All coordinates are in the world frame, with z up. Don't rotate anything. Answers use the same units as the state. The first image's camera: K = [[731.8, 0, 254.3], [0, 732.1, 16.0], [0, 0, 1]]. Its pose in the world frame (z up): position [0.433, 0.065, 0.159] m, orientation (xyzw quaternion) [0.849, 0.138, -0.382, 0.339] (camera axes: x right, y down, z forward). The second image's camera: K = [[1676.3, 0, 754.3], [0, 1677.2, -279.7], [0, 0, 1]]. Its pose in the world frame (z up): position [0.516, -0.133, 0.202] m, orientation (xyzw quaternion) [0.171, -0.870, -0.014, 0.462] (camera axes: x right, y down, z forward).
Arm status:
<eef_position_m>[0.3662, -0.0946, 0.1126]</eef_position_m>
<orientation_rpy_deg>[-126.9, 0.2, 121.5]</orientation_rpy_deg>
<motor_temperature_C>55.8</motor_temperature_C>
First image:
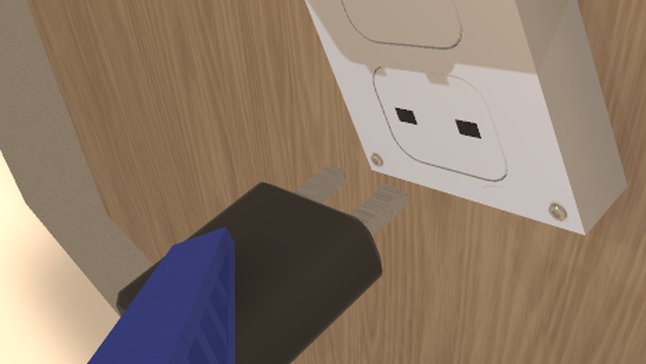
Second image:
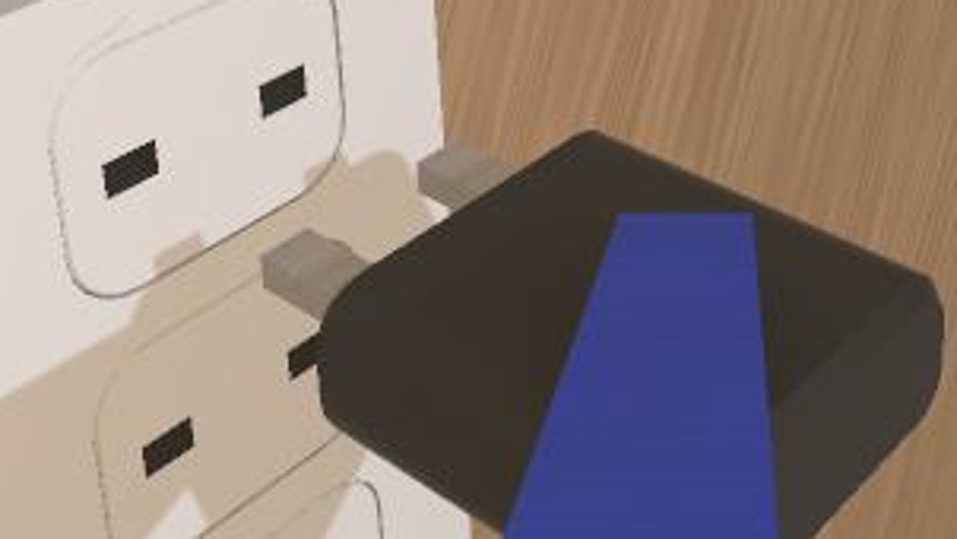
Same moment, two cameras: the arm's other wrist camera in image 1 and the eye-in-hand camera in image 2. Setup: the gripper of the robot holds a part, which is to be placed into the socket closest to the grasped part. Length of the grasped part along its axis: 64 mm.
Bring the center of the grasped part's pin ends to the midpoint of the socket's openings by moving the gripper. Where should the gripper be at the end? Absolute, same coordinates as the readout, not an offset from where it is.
[0.3662, -0.0945, 0.0846]
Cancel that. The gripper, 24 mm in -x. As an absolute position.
[0.3422, -0.0946, 0.1126]
